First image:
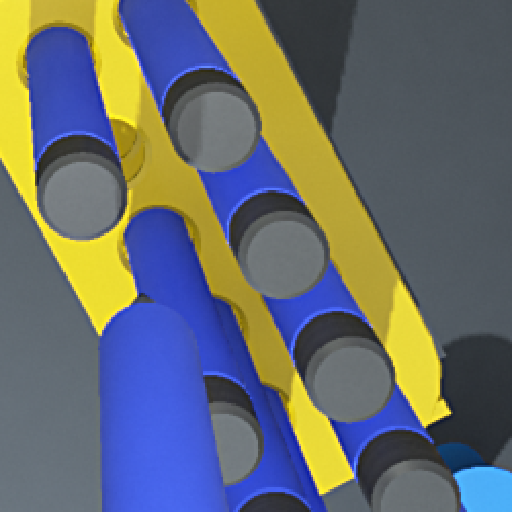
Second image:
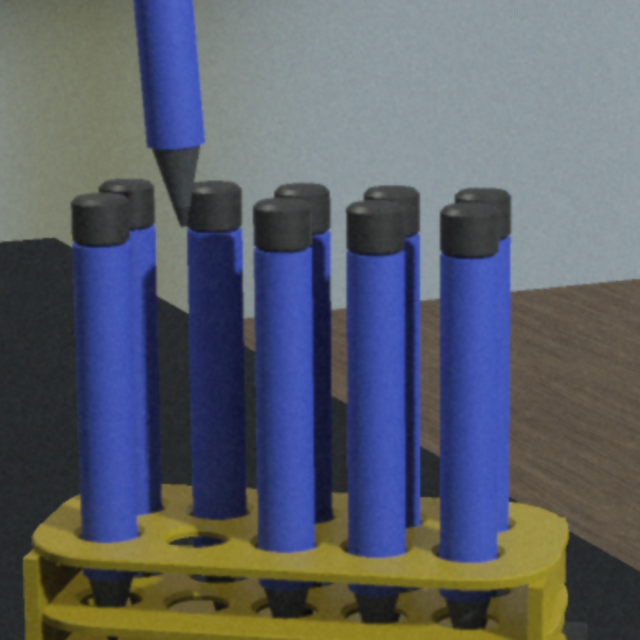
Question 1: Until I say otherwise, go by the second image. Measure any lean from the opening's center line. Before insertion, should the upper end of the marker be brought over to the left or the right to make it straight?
right
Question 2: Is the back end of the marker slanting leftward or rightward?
It slants leftward.
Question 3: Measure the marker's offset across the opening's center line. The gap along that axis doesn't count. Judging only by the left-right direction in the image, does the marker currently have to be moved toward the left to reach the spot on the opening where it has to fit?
No
